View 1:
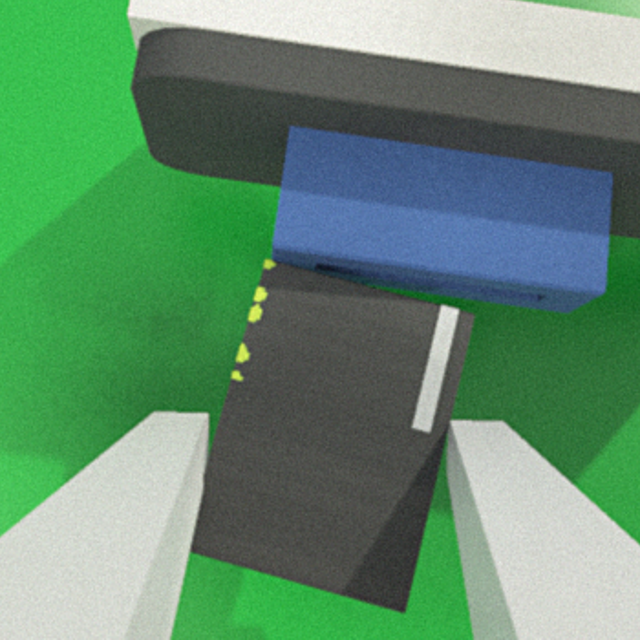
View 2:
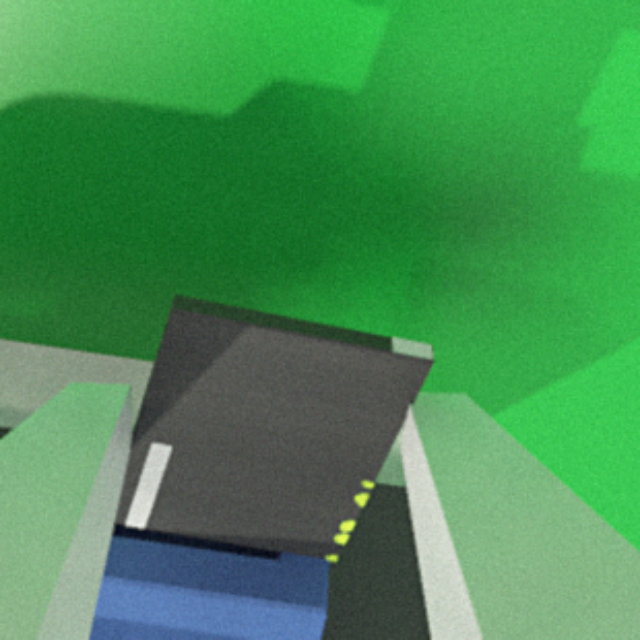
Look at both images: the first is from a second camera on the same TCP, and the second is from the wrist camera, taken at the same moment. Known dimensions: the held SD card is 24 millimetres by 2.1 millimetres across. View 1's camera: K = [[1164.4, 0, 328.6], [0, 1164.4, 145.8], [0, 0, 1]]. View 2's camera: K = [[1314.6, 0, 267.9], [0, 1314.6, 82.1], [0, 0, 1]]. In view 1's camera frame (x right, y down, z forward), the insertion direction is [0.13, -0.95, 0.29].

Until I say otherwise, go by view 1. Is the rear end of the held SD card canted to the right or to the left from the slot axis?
left
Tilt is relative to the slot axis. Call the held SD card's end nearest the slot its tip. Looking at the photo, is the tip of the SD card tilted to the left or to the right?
To the right.
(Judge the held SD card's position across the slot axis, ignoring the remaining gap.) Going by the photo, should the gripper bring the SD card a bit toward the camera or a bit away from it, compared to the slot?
A bit away from the camera, 1.8 mm.
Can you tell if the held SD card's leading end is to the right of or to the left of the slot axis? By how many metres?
0.0066 m left
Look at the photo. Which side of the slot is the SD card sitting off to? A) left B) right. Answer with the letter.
A
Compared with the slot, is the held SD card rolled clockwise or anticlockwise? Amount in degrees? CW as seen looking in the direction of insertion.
4° anticlockwise
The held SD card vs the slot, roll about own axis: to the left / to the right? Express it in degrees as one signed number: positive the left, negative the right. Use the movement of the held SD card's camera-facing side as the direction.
4
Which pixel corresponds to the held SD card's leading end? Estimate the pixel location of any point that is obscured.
[369, 287]
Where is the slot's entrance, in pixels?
[429, 282]
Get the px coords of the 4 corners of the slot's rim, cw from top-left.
[316, 262], [547, 295], [538, 301], [314, 269]
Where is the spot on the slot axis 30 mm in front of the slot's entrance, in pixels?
[399, 560]
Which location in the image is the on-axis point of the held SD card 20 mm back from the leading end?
[323, 466]
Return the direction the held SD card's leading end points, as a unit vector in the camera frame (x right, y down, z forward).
[0.26, -0.92, 0.30]
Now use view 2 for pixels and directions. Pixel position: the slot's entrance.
[158, 525]
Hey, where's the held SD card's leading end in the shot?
[223, 533]
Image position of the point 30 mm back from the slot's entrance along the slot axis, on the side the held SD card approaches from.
[182, 324]
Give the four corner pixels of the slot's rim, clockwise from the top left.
[39, 489], [283, 526], [280, 561], [30, 524]
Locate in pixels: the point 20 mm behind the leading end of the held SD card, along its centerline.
[272, 411]
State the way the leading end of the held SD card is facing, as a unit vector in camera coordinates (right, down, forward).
[-0.25, 0.77, 0.58]
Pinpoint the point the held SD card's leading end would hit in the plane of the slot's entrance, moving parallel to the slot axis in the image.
[221, 543]
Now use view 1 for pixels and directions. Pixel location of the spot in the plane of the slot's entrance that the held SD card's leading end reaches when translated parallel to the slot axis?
[371, 272]
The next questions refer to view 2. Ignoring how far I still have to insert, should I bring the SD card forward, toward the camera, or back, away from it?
I should bring it back.
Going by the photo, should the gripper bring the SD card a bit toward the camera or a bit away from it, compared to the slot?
A bit away from the camera, 1.2 mm.
